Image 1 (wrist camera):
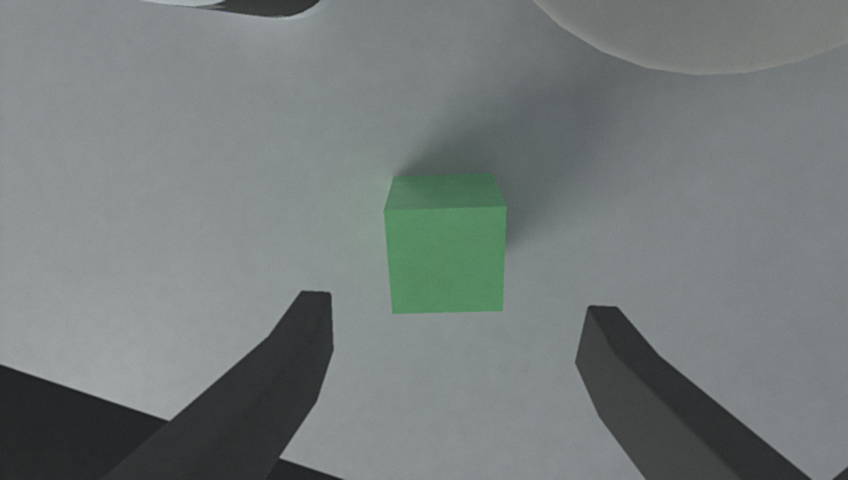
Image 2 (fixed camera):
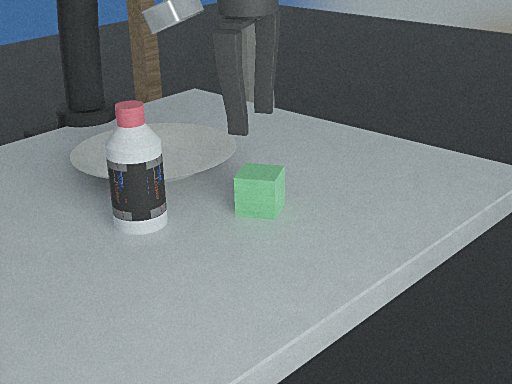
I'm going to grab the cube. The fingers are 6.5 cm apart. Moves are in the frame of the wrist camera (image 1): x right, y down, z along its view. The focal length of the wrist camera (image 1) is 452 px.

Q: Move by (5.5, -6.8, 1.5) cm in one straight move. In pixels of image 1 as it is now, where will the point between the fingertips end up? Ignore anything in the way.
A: (639, 88)

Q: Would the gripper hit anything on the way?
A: No.
